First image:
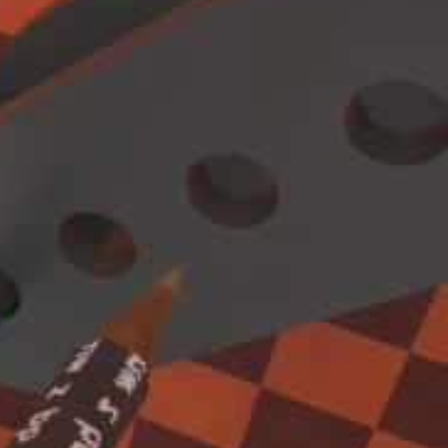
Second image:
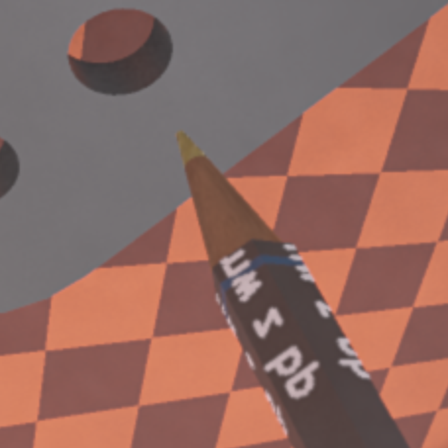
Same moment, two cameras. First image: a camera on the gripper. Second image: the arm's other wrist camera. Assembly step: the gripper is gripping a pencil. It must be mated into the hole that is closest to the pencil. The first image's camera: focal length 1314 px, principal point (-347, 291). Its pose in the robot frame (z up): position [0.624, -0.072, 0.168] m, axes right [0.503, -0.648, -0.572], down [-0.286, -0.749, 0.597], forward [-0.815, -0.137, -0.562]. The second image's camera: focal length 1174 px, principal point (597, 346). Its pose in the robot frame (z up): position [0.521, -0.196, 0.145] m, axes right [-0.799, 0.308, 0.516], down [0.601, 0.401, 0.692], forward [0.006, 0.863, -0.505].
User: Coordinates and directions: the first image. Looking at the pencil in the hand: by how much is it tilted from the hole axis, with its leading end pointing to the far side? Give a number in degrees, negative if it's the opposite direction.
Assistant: 3.0
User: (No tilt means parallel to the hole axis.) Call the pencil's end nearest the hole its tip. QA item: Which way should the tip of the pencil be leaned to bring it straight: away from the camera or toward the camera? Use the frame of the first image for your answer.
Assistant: The tip should be leaned 3.0° toward the camera.
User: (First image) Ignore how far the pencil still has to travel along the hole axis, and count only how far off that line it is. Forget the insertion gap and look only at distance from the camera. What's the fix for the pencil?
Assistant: Move it toward the camera.
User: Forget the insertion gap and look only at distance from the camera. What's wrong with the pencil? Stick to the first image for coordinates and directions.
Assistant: Too far from the camera.
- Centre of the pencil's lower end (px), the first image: (177, 271)
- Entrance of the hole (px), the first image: (231, 191)
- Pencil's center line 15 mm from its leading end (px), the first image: (122, 354)
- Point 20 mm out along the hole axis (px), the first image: (166, 301)
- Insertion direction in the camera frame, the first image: [0.57, -0.60, 0.56]
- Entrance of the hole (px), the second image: (121, 53)
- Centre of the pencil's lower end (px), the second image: (180, 133)
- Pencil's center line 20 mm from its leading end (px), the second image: (265, 290)
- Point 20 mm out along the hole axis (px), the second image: (193, 181)
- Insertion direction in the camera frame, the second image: [-0.52, -0.69, 0.51]
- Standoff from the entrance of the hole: 14.2 mm
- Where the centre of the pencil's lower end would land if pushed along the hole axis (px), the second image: (130, 45)
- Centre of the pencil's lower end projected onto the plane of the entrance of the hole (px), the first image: (222, 195)
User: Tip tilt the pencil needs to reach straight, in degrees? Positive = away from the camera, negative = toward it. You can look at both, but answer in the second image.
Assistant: +3.4°
